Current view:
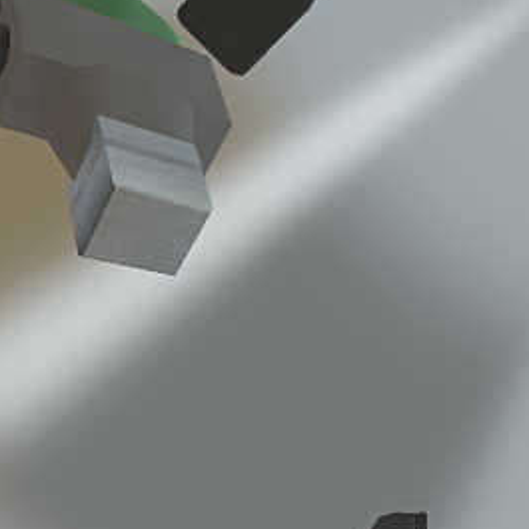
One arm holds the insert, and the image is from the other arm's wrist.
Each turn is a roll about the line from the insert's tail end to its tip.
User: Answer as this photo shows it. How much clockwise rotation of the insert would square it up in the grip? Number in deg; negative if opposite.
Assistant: +14

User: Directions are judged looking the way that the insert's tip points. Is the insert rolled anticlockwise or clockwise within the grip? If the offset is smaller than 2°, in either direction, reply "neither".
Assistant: clockwise

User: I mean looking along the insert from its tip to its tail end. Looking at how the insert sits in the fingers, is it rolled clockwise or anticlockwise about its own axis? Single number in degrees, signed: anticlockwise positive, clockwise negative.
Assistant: +14

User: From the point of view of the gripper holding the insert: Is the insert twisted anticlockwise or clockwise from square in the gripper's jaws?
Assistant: clockwise
